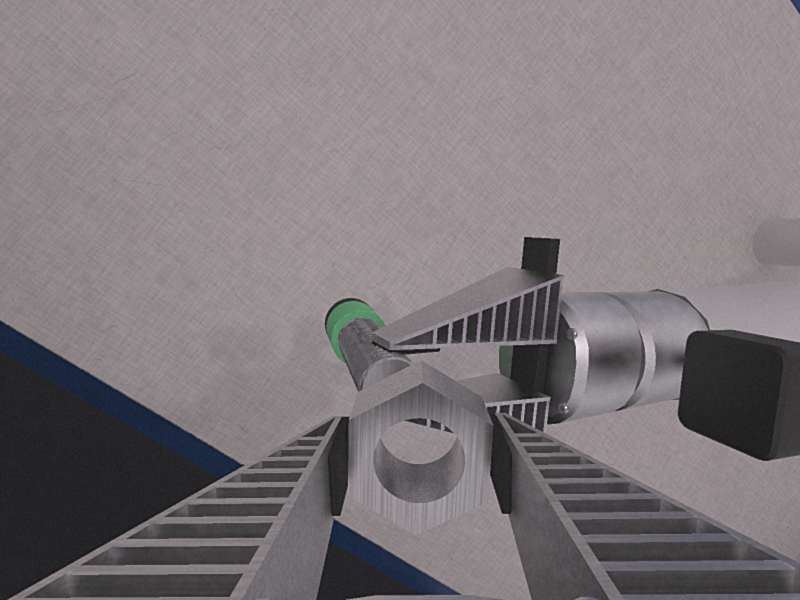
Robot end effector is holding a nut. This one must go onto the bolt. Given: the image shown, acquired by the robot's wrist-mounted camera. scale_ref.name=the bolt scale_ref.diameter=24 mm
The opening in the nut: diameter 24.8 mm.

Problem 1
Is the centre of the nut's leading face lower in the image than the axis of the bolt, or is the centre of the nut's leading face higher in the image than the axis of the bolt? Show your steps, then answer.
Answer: Leading end at (418, 427), bolt at (392, 388)
Gap along the axis ≈ 24.0 mm
Pushed straight on, it lands at (400, 399)
Its miss has a component of 11.4 px toward the bottom of the picture
Scale that way ≈ 2.61 px/mm
Offset = 11.4 / 2.61 = 4.4 mm
Answer: lower
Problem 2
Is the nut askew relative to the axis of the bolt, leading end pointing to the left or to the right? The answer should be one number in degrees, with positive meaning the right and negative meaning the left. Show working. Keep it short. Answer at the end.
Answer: Leading end at (418, 427)
20 mm back along its center line: (419, 460)
If it were straight, that would be at (439, 459)
The difference has a component of 19.2 px to the left
At about 3.55 px/mm, that's 19.2 / 3.55 = 5.4 mm
Its rear end leans asin(5.4 / 20) = 16° that way, so its leading end points to the right
Answer: 16
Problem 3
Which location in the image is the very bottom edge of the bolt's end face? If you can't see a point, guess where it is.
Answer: (392, 416)
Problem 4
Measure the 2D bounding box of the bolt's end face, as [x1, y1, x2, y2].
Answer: [362, 359, 420, 416]
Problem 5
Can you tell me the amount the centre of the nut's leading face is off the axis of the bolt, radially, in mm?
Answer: 5.3
